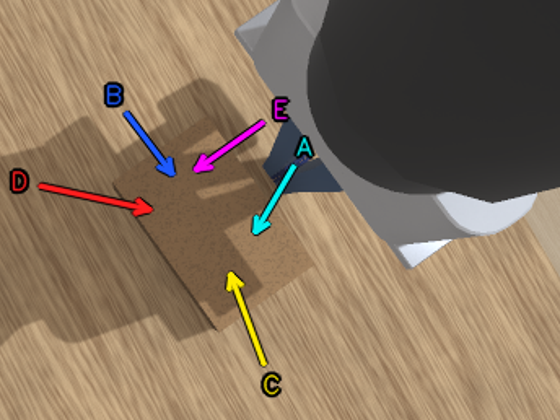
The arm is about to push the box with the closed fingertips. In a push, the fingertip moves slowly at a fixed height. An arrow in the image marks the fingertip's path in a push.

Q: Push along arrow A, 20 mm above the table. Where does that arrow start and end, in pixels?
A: From (293, 166) to (255, 231)

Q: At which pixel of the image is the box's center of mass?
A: (209, 225)

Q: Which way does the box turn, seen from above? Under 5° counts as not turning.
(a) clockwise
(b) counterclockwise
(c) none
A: a
